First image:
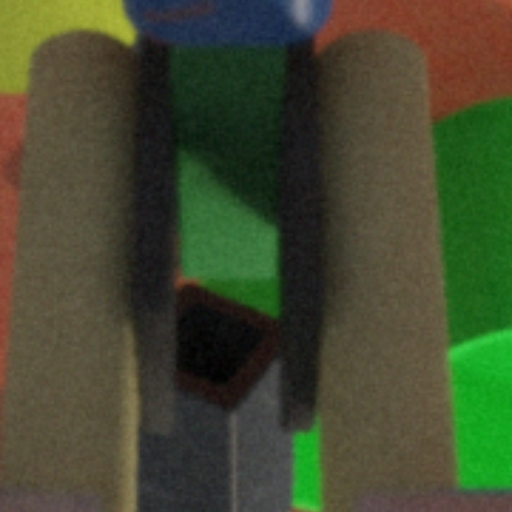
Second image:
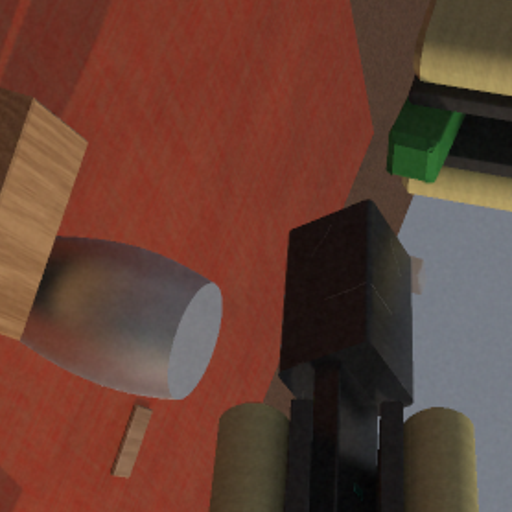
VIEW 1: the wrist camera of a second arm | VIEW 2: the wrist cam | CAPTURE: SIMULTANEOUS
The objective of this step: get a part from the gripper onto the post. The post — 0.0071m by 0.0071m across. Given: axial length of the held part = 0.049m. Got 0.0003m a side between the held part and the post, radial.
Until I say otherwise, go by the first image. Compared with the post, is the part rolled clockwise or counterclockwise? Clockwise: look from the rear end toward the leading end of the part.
counterclockwise
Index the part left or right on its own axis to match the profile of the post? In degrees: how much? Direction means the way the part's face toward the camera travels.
30° right
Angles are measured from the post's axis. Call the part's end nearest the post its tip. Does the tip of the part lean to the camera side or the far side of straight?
It leans to the far side, by 17°.
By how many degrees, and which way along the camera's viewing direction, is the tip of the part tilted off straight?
17° away from the camera
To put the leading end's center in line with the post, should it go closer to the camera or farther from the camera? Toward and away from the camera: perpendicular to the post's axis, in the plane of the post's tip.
closer
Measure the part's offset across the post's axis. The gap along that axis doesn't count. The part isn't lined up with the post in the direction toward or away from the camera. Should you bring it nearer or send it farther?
Nearer
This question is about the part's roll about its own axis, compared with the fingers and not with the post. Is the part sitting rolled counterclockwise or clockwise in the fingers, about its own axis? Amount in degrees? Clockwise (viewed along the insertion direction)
29° counterclockwise
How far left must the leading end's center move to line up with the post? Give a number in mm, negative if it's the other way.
-2
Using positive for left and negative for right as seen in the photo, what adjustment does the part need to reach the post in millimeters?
-2 mm
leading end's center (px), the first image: (208, 343)
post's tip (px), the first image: (227, 244)
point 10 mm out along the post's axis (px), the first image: (227, 305)
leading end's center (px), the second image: (350, 245)
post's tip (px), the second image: (409, 162)
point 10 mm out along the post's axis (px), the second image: (388, 207)
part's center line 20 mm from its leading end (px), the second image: (347, 363)
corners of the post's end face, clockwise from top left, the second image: (390, 140), (432, 149), (428, 184), (388, 174)
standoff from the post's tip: 20 mm
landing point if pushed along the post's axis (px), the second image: (398, 149)
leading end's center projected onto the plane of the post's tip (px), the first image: (206, 224)
